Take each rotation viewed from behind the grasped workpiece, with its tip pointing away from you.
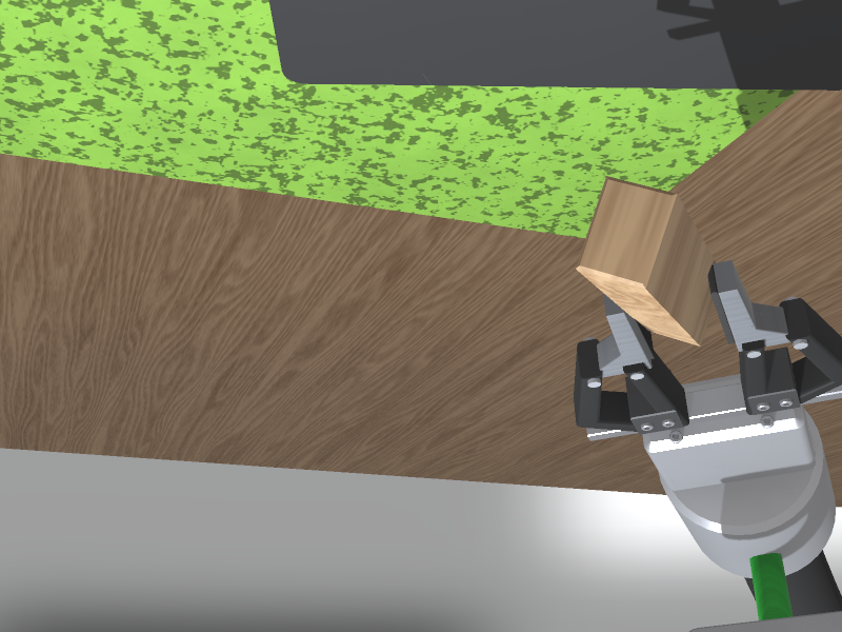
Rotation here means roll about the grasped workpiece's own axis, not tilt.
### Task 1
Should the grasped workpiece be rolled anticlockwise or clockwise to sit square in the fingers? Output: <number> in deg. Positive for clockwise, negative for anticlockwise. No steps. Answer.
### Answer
28
